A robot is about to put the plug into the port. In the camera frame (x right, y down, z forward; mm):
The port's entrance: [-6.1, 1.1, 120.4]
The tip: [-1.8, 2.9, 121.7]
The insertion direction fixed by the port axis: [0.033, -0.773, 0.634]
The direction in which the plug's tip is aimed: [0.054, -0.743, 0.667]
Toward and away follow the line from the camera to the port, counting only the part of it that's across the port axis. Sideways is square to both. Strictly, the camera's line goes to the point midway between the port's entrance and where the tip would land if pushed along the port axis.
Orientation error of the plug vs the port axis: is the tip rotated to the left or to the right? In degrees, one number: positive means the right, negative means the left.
+1
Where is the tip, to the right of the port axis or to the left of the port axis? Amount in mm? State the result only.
4.4 mm right
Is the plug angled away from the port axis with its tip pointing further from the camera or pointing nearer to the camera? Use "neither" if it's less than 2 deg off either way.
Further
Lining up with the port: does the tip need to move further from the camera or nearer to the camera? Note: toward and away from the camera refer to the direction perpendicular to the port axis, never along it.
Nearer
